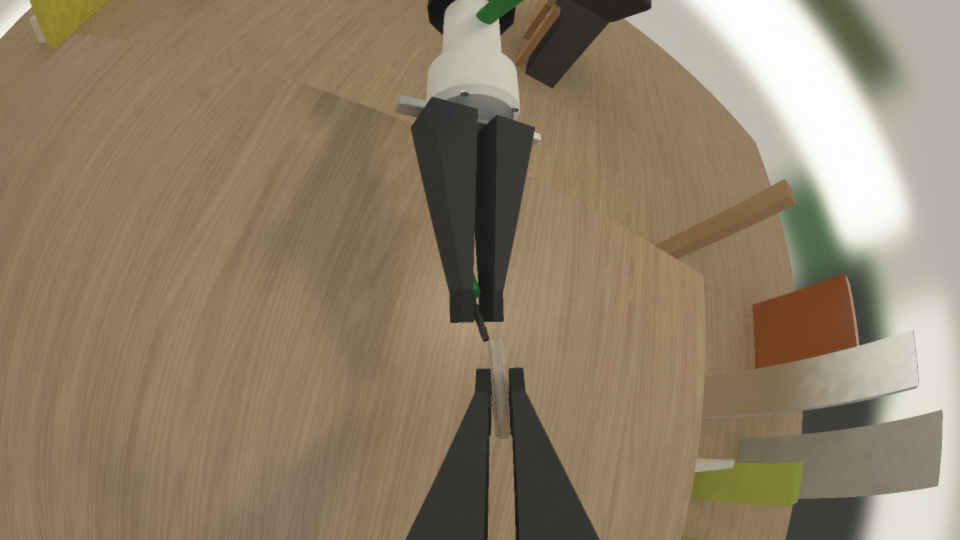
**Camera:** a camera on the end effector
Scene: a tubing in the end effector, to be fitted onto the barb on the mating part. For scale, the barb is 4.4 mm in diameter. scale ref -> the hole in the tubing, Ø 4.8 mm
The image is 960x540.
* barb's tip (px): (486, 340)
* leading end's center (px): (495, 342)
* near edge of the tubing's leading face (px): (493, 339)
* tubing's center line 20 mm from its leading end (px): (498, 379)
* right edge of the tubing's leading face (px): (502, 341)
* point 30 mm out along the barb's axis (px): (505, 392)
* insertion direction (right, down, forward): [-0.29, -0.73, 0.62]
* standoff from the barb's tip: 3 mm

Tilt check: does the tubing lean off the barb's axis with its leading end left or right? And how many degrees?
13° right

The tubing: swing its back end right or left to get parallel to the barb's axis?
right

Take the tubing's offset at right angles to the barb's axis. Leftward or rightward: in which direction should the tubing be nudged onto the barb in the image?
Leftward

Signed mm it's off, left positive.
-4 mm
